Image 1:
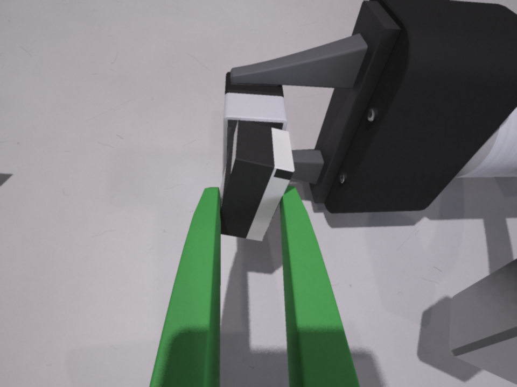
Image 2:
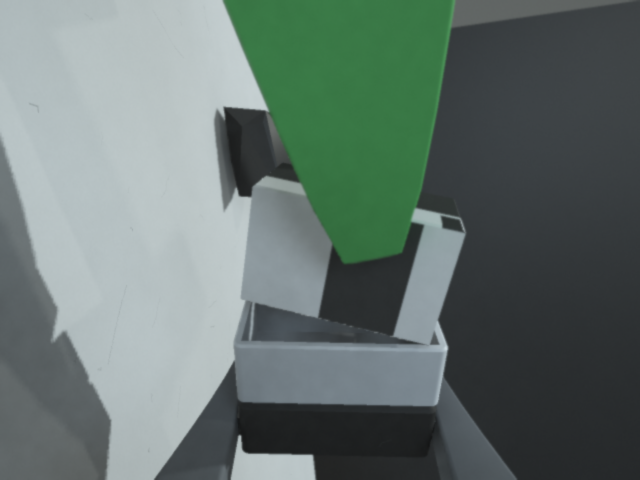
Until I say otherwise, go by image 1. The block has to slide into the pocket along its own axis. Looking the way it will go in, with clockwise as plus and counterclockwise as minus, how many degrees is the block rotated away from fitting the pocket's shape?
+10°

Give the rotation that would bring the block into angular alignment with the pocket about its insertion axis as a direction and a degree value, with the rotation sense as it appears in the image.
anticlockwise 10 deg

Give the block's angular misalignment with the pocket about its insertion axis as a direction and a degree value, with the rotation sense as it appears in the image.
clockwise 10 deg

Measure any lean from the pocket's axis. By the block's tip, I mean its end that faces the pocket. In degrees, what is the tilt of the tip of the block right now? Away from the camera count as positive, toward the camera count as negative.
+8°

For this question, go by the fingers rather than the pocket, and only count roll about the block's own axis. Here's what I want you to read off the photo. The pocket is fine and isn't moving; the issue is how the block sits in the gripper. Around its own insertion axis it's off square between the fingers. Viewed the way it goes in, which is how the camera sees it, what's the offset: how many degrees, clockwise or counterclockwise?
16 degrees clockwise

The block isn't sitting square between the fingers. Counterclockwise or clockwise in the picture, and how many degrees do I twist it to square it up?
Counterclockwise, 16°
